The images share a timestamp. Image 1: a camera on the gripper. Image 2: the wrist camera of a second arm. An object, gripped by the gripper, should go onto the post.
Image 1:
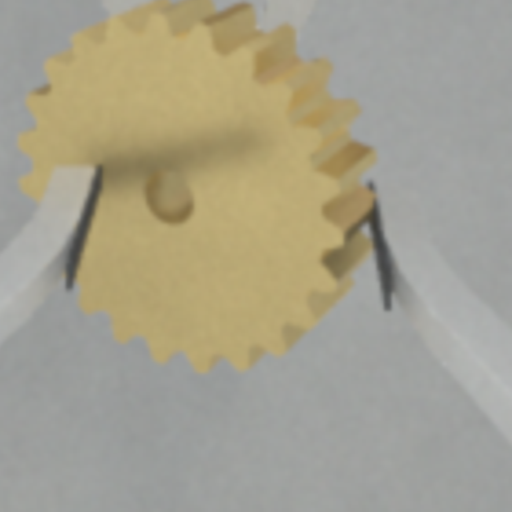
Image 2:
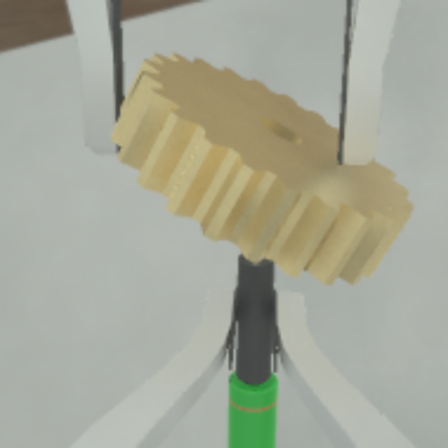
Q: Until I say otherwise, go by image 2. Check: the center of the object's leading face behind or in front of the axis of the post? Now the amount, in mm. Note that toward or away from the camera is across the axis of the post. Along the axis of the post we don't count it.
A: 19.3 mm in front

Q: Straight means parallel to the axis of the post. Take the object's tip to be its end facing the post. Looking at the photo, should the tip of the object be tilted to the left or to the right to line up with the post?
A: To the right.

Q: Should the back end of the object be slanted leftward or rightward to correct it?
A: It should be slanted leftward.

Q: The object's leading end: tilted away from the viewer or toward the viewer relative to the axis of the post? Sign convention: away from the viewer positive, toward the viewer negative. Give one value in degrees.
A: 2

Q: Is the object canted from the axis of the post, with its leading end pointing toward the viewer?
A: No
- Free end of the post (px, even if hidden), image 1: [207, 222]
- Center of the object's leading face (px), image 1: [213, 168]
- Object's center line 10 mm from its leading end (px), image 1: [180, 190]
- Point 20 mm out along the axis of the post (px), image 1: [202, 276]
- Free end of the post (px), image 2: [256, 253]
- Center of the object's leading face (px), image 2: [247, 190]
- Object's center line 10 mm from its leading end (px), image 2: [272, 145]
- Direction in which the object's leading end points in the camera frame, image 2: [-0.46, 0.82, 0.34]
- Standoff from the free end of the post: 21.7 mm
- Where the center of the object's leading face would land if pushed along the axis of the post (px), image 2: [244, 295]
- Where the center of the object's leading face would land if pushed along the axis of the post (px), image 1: [218, 117]

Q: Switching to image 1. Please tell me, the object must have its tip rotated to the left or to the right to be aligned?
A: To the left.

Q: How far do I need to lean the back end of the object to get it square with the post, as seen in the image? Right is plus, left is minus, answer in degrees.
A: 27°
